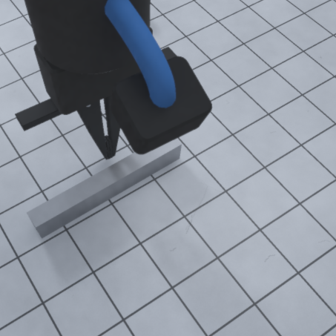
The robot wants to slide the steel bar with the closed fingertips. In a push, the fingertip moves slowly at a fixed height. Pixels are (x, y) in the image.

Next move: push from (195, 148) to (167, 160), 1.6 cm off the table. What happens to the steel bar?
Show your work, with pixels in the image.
In the image, it goes mostly left.
The center of mass is at (108, 183).
The push's line passes through the center of mass.
Pushing left, through the center of mass, slides it with almost no turn.
Answer: It slides along with almost no turn.
